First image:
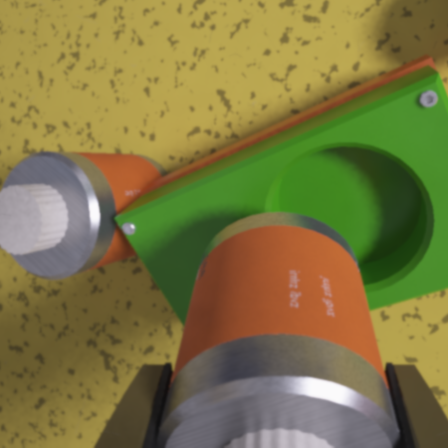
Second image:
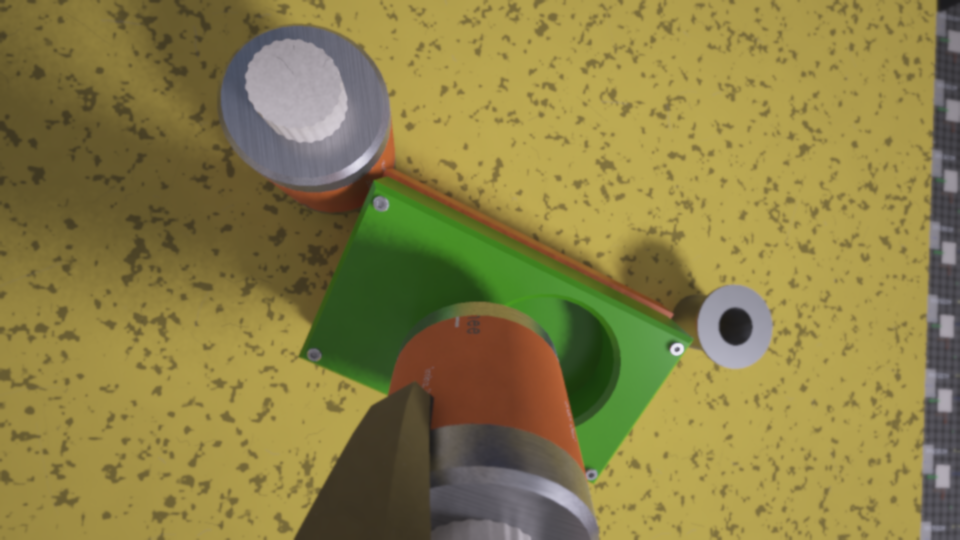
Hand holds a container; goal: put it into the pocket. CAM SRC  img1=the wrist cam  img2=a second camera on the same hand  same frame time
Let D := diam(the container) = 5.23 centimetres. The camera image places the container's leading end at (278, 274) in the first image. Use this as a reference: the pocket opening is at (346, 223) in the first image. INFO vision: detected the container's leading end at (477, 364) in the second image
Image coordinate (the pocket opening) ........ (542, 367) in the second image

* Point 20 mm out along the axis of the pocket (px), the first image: (343, 252)
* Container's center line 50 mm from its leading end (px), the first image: (278, 420)
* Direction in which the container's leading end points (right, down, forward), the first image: [0.00, -0.48, 0.88]
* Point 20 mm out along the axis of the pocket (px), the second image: (552, 397)
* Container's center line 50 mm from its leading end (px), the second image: (476, 511)
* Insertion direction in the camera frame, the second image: [-0.01, -0.27, 0.96]
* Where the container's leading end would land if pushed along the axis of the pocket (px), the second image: (477, 346)
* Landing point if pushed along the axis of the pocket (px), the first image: (285, 254)
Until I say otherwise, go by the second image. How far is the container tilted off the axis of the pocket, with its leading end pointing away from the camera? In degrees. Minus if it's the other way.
-13
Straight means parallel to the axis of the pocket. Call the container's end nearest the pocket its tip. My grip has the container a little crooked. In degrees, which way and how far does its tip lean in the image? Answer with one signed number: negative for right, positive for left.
-3°
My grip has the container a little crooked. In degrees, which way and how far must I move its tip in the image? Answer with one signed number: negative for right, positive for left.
3°
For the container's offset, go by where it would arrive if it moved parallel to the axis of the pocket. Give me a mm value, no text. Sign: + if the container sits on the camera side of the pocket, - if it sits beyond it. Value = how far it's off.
12.2
